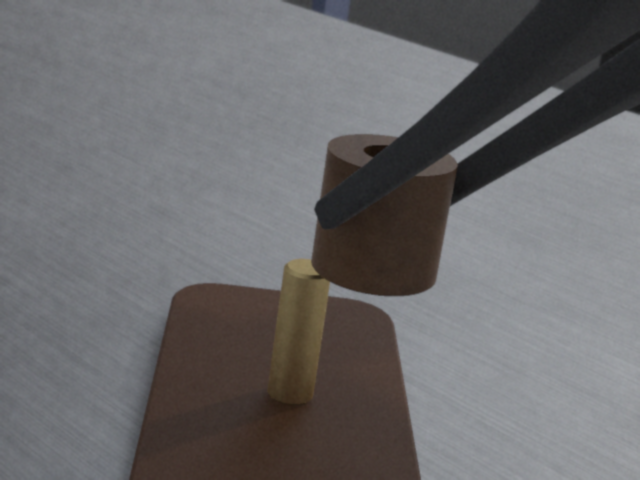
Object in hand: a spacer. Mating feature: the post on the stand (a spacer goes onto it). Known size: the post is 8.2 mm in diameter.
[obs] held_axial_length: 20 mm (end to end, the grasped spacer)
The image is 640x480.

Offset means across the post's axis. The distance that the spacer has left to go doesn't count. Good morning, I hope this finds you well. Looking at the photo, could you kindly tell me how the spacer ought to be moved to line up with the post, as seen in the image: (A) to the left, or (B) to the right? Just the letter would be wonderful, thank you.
A
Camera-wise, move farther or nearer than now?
Farther
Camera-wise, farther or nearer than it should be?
Nearer
